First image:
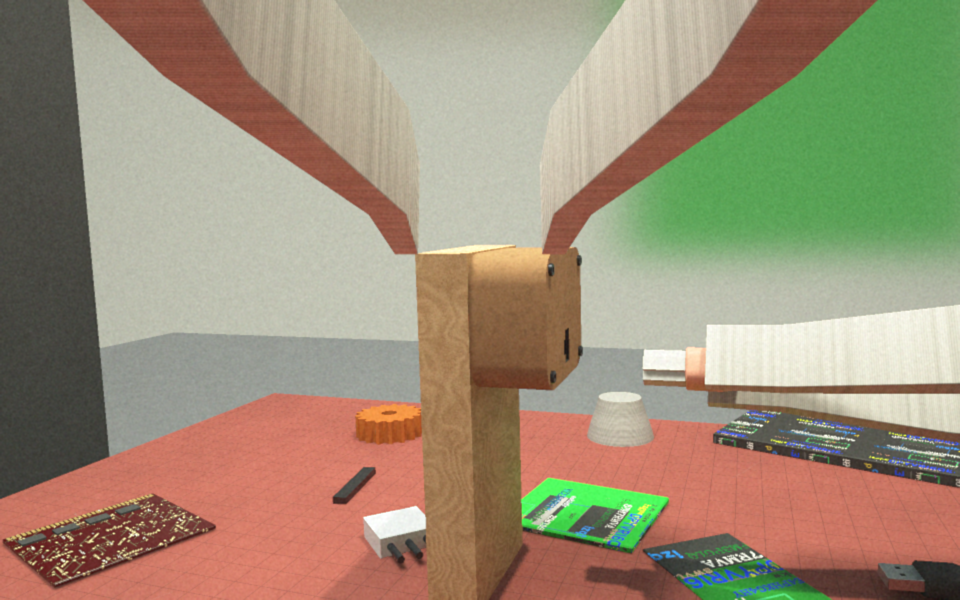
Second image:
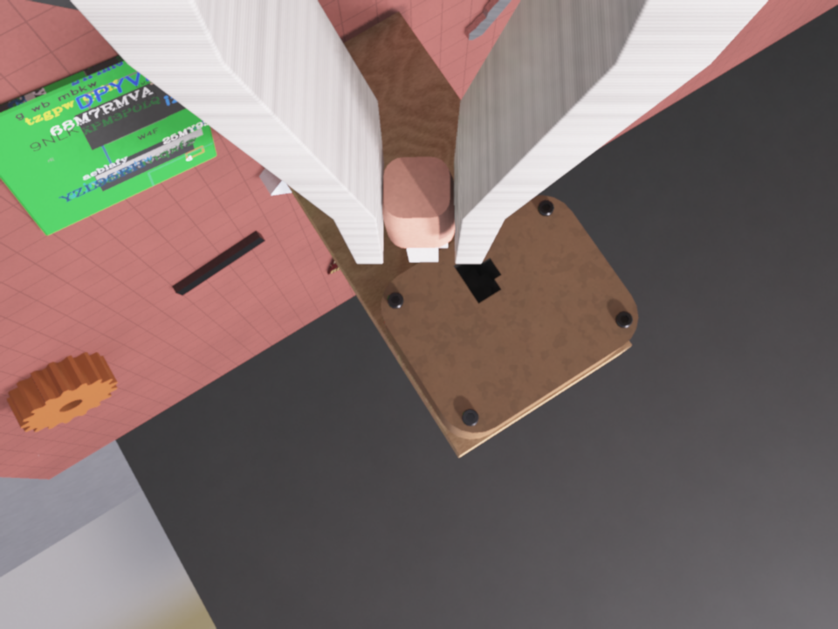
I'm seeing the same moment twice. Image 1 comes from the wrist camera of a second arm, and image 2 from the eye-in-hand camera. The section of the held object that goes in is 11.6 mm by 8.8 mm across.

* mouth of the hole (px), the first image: (567, 345)
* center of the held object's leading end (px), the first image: (643, 367)
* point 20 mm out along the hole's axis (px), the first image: (622, 346)
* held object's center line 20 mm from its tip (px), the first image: (700, 369)
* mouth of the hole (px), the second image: (477, 277)
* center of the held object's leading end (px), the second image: (423, 237)
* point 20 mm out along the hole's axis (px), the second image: (481, 256)
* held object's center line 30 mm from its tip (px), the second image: (417, 193)
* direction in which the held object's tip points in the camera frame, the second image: [0.05, 0.20, 0.98]
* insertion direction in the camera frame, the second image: [0.02, 0.21, 0.98]
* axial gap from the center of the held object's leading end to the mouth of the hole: 26.6 mm
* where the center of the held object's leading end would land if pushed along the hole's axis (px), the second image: (425, 268)
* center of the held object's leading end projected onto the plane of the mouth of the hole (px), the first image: (573, 364)
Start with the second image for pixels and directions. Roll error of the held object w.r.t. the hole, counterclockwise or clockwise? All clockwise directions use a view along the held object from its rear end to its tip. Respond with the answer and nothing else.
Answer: clockwise
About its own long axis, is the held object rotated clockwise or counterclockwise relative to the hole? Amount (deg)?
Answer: clockwise, 32.1°
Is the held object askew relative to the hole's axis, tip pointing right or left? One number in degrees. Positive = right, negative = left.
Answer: 1.4
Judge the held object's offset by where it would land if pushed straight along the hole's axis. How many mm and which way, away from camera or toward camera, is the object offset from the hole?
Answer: 1.7 mm away from the camera.
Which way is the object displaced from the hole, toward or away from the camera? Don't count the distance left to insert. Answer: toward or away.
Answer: away
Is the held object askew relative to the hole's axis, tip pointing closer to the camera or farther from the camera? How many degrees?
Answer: farther, 0.9°
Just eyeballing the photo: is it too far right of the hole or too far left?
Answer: It's too far left.
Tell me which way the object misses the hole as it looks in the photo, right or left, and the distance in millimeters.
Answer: Left, 13.7 millimeters
